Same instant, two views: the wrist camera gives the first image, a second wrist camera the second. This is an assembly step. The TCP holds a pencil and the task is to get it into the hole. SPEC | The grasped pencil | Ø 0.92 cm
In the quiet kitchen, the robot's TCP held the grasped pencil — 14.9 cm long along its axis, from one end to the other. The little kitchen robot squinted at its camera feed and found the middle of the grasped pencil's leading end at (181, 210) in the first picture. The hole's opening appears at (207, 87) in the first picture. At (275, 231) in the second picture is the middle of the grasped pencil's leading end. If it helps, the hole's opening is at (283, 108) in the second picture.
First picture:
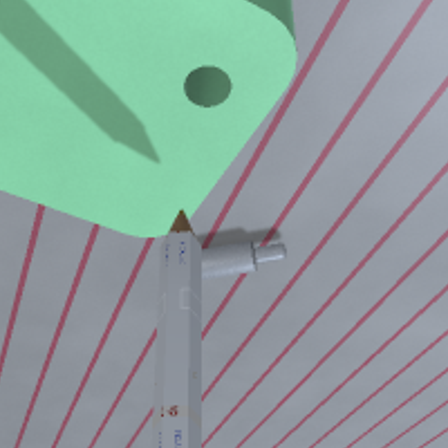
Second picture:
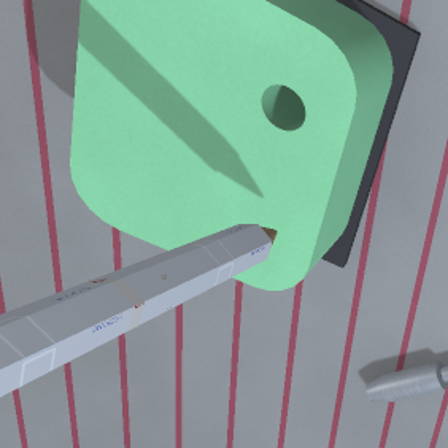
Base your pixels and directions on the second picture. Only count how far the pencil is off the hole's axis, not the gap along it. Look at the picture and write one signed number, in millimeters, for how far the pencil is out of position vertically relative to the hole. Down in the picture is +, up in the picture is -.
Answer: +26.2 mm
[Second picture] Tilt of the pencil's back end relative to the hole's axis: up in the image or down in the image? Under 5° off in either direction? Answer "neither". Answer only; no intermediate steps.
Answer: up
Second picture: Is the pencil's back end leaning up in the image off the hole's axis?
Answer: yes
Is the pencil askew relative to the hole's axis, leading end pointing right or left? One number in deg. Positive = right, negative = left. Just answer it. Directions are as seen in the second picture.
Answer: 0
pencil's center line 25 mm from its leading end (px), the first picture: (180, 285)
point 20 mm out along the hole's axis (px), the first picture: (208, 157)
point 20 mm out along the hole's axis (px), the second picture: (248, 126)
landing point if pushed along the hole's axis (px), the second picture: (289, 219)
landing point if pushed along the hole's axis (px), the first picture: (181, 181)
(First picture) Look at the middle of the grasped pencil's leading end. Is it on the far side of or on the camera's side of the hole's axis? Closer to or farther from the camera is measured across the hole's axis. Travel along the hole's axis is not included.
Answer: far side
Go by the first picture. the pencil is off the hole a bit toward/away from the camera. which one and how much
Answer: away, 26.2 mm
